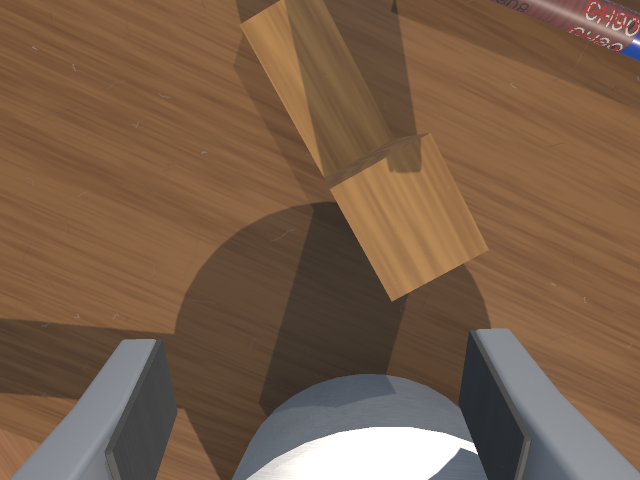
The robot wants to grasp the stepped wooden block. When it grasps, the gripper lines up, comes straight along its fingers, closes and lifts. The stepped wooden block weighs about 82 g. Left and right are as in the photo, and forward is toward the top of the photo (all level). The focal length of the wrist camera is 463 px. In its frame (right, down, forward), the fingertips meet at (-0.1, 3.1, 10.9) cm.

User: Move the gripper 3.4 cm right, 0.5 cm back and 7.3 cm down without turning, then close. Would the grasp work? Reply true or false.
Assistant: false
